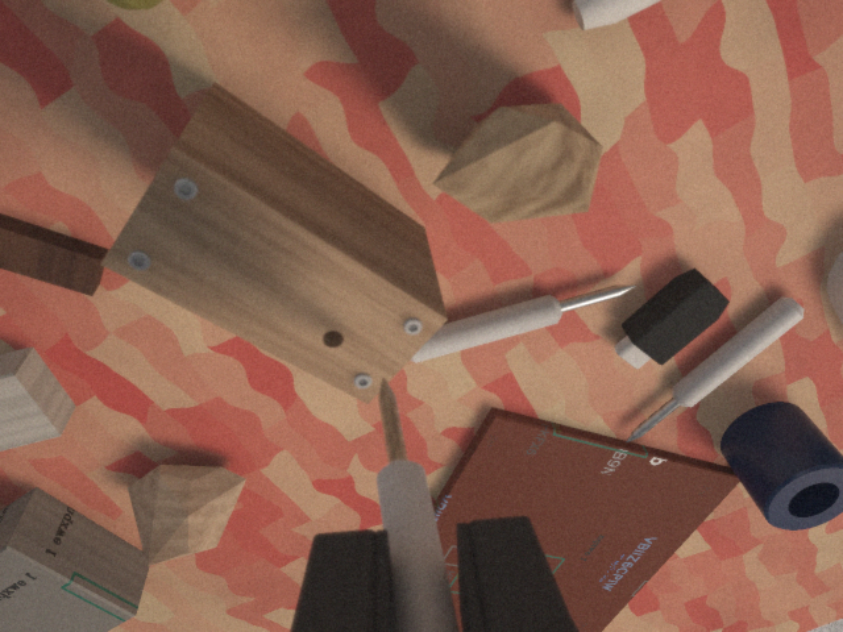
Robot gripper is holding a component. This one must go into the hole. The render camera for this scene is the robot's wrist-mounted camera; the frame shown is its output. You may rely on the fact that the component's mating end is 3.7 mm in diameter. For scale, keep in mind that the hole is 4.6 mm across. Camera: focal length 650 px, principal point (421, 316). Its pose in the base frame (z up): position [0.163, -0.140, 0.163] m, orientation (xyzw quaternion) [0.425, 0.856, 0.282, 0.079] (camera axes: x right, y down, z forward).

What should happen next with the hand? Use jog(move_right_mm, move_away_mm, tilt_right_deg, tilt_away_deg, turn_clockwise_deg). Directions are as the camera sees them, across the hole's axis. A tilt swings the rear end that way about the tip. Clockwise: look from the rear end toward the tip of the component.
jog(-10.4, -3.7, -4, -6, 0)
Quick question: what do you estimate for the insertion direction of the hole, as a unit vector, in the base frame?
[0.00, 0.00, -1.00]
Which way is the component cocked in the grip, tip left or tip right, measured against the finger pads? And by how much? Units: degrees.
Left, 6 degrees
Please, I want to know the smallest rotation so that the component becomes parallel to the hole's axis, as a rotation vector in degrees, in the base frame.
[6, -2, 0]
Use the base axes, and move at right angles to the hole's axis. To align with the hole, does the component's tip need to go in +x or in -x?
+x
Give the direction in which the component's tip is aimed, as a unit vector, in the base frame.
[-0.04, -0.11, -0.99]
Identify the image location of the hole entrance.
(333, 339)
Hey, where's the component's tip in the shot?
(383, 378)
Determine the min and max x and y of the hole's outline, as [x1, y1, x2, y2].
[322, 330, 343, 347]
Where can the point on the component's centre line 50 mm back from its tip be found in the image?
(424, 609)
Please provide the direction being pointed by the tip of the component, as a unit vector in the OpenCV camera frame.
[-0.17, -0.63, 0.76]
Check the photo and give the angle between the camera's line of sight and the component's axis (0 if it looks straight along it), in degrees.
45 degrees
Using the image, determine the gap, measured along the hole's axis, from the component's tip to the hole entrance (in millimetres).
9.9 mm
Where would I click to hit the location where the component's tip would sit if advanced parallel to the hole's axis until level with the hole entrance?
(381, 350)
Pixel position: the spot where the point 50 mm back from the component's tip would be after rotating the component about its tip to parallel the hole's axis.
(402, 594)
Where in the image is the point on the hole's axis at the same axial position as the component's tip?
(332, 367)
